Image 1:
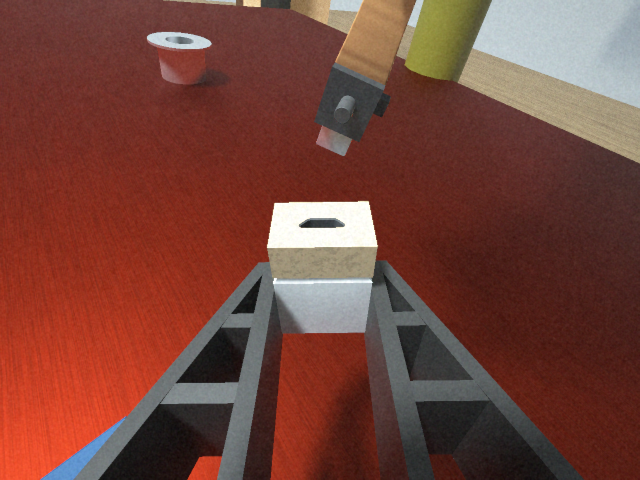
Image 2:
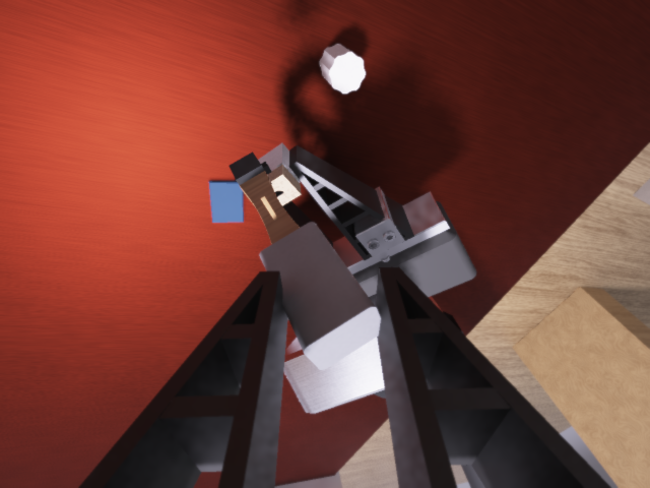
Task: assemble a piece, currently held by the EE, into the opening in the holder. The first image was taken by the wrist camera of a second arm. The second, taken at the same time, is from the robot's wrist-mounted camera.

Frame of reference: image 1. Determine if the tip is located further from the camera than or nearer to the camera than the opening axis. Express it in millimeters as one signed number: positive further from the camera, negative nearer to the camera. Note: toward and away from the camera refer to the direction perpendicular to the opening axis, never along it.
19.4
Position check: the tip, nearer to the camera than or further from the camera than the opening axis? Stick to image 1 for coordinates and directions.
Further
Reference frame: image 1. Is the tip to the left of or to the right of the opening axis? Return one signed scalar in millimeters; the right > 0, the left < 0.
1.6
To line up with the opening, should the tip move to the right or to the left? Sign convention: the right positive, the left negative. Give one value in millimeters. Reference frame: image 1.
-1.6
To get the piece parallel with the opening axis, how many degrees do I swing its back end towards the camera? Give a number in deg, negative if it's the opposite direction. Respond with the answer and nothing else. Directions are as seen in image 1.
-7.5
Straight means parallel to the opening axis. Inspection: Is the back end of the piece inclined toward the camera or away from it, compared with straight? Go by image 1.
The back end is inclined 7.5° toward the camera.
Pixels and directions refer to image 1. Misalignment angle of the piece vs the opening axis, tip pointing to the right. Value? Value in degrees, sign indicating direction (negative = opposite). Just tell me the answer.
-18.7
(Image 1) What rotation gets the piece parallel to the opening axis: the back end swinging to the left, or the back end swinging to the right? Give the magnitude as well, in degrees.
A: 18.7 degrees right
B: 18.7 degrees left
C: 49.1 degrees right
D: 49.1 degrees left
B
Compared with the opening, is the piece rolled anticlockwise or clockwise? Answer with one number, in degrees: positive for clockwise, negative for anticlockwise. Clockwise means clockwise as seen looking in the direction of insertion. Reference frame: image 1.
14.8
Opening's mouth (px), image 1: [321, 222]
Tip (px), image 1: [330, 148]
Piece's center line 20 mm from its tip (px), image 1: [374, 39]
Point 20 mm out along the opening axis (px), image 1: [320, 88]
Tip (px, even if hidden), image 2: [241, 160]
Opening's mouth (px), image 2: [275, 195]
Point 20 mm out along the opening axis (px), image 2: [274, 231]
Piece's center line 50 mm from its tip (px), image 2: [296, 254]
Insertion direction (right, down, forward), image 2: [-0.09, -0.71, 0.70]
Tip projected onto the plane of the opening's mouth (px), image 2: [242, 155]
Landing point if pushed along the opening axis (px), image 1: [330, 162]
